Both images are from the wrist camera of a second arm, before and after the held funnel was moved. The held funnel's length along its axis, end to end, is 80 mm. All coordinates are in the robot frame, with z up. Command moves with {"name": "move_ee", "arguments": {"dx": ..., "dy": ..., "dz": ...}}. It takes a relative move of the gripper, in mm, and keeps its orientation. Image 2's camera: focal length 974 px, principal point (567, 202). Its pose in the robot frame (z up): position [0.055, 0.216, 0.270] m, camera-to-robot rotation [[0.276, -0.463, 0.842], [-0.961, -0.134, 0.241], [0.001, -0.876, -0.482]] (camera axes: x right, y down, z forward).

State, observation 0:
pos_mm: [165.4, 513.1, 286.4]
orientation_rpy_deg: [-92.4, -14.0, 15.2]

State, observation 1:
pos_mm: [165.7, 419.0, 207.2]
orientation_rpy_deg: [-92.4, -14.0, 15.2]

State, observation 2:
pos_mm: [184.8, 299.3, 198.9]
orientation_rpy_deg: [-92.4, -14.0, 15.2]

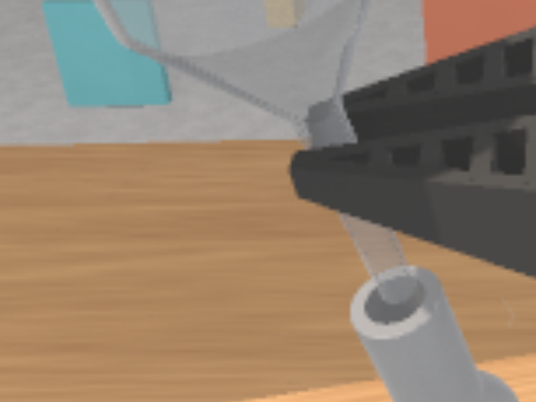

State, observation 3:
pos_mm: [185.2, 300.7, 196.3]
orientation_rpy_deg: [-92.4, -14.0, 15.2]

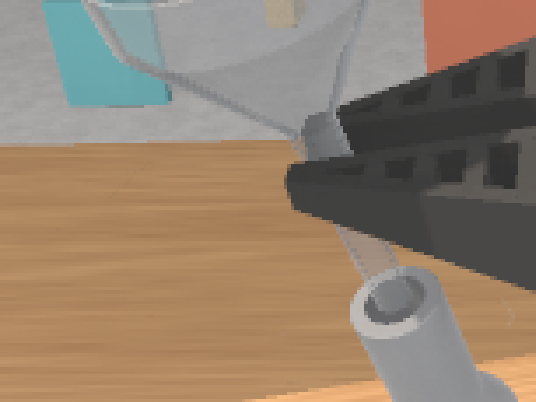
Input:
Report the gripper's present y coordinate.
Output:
300.7

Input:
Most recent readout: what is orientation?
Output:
[-92.4, -14.0, 15.2]

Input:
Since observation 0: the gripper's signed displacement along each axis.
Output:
[19.8, -212.4, -90.1]

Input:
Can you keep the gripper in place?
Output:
{"name": "move_ee", "arguments": {"dx": 0.0, "dy": 0.0, "dz": 0.0}}
